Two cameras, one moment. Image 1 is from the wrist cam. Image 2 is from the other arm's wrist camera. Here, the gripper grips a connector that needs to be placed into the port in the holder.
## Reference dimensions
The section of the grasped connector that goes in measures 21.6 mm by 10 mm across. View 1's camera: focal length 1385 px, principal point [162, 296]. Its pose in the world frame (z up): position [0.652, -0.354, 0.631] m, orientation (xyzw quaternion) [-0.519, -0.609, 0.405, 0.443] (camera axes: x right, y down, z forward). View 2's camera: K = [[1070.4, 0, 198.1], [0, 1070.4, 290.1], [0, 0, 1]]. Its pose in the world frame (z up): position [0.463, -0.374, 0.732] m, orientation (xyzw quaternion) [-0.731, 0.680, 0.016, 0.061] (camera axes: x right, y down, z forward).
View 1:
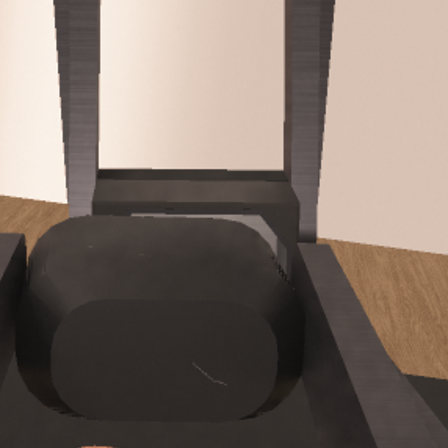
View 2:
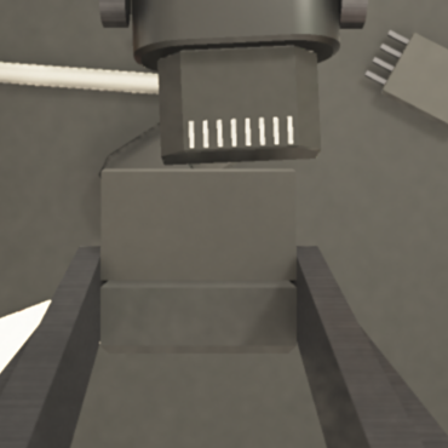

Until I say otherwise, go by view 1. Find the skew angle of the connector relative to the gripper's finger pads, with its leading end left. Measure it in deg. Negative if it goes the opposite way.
3
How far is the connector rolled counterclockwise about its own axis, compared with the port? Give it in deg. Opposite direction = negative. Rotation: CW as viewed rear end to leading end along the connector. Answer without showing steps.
-1
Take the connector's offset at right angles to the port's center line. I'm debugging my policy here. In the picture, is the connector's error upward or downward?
Upward
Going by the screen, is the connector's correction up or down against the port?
The correction is down on the screen.
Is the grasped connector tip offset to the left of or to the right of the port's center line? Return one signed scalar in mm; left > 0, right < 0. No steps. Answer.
6
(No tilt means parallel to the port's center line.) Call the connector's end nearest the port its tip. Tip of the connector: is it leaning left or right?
Left.
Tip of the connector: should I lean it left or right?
Right.
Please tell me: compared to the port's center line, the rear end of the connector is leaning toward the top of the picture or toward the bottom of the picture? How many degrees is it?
0°
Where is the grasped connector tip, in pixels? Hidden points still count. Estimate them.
[148, 256]
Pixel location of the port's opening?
[195, 257]
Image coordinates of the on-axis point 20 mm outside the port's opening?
[200, 301]
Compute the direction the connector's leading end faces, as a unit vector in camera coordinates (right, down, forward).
[-0.05, -0.26, 0.96]
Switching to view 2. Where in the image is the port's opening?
[198, 176]
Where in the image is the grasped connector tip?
[241, 156]
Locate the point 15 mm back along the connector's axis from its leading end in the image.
[236, 47]
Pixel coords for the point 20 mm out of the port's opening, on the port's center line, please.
[198, 31]
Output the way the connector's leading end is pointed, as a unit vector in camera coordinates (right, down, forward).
[0.04, 1.00, -0.05]
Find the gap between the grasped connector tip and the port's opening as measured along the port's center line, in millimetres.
3
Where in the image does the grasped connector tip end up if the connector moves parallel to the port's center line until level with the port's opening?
[241, 175]
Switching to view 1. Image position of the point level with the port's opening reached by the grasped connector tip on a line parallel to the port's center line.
[148, 251]
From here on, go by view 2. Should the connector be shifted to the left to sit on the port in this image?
Yes
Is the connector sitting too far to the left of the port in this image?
No
